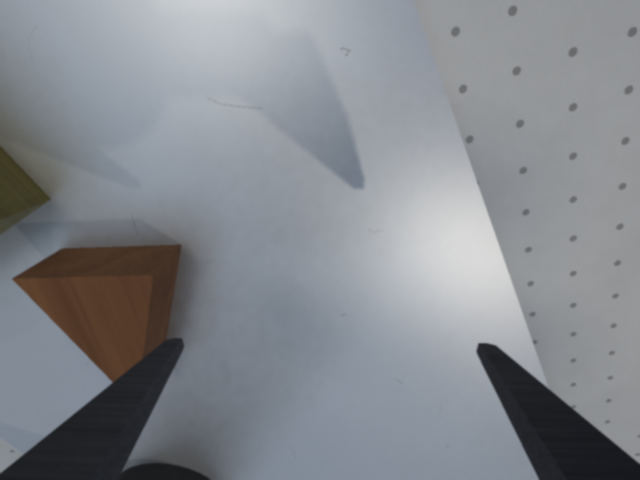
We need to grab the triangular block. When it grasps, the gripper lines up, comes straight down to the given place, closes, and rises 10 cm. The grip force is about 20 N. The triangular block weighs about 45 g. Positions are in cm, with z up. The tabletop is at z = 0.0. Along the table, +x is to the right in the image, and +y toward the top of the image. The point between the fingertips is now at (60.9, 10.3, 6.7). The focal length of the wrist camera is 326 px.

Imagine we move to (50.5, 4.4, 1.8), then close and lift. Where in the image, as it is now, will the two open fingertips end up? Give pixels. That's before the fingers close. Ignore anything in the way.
(49, 357) and (220, 360)

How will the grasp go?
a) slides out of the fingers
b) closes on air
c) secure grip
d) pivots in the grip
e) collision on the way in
c
